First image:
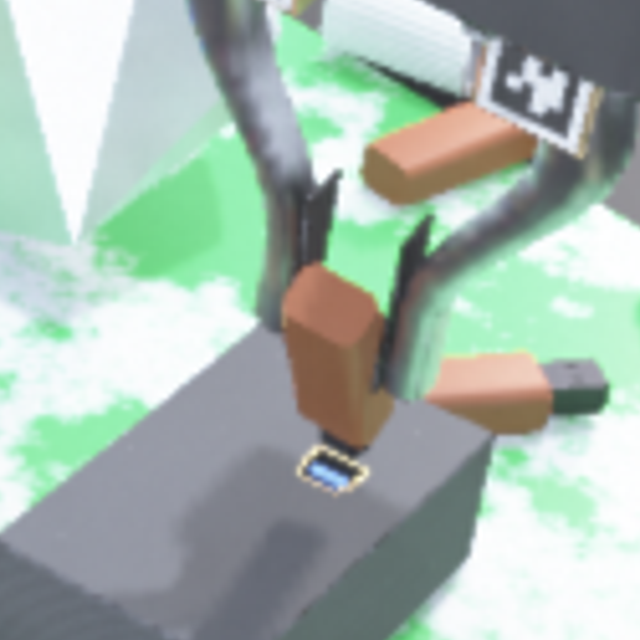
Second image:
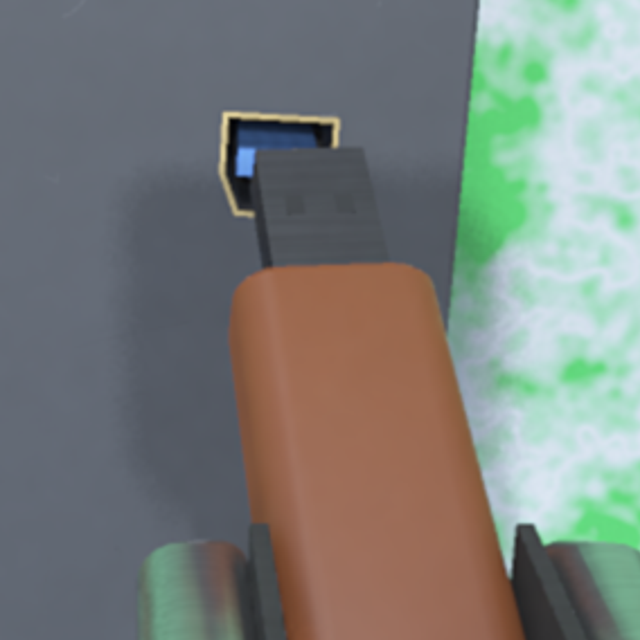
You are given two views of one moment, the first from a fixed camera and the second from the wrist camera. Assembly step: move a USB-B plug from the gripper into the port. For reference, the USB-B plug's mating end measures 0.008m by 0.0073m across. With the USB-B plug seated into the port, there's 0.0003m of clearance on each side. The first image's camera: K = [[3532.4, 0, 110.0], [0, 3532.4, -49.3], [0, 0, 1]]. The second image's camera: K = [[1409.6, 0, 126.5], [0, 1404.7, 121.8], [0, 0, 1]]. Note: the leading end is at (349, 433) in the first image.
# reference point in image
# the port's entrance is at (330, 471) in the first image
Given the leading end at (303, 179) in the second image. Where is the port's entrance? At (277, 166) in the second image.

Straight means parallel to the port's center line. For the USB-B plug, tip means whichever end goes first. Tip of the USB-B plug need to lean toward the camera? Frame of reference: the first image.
Yes
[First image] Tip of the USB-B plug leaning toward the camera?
No
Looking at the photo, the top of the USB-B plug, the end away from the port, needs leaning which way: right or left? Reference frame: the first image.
right
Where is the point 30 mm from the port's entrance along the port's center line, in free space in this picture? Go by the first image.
(357, 316)
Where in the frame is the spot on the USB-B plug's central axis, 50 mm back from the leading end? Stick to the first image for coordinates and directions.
(331, 311)
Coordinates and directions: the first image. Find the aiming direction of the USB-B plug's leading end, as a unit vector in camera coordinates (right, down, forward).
[0.11, 0.47, 0.88]
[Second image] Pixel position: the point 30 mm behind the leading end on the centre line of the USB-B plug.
(373, 547)
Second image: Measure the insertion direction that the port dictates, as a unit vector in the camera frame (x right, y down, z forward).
[0.07, -0.21, 0.97]
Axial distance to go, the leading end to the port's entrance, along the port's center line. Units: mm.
7.7 mm
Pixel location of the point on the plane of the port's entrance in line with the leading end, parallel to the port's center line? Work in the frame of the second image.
(298, 155)
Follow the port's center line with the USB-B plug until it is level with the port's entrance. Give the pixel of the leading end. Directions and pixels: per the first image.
(342, 472)
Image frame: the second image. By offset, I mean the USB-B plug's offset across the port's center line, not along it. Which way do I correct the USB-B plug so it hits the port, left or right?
left
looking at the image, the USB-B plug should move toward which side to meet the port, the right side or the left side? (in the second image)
the left side
